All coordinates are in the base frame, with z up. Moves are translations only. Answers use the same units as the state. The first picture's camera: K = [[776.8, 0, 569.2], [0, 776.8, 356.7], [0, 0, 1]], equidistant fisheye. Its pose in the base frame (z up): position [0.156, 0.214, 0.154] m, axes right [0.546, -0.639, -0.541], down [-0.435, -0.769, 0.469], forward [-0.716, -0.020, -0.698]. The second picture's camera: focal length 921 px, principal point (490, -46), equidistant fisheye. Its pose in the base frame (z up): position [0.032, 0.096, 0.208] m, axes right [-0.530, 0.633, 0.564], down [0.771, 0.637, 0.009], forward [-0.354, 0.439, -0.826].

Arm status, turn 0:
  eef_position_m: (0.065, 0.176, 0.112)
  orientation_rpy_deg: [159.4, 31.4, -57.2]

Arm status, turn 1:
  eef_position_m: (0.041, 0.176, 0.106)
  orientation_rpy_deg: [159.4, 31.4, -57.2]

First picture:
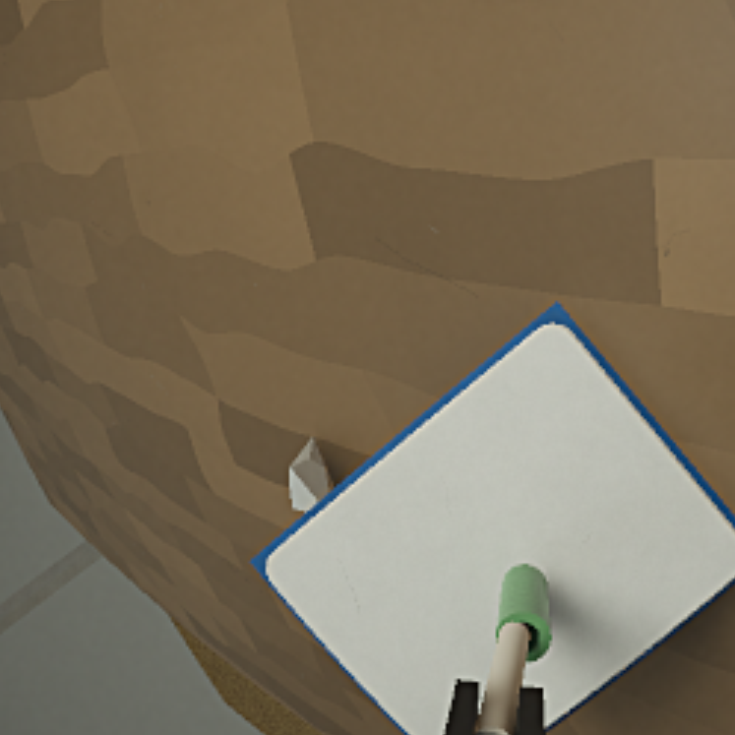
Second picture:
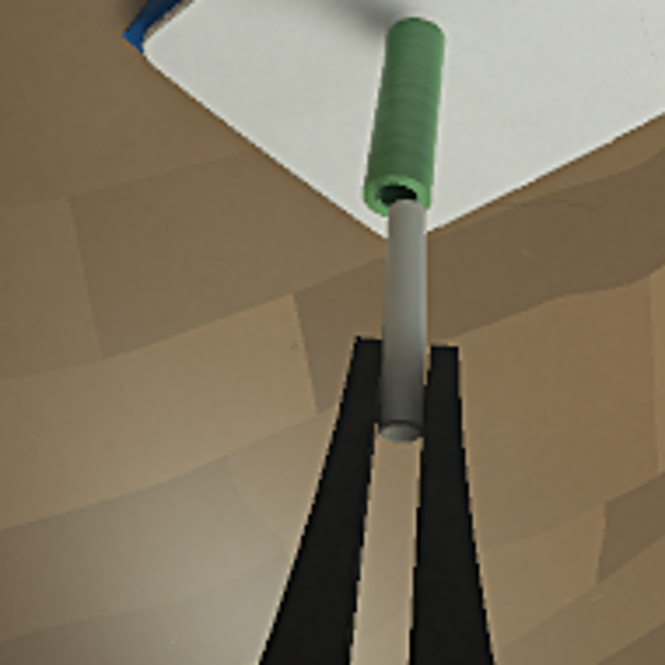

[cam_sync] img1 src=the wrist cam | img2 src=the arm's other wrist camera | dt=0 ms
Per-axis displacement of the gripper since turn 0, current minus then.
(-0.024, 0.000, -0.006)
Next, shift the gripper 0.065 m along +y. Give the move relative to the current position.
(0.000, 0.065, 0.000)
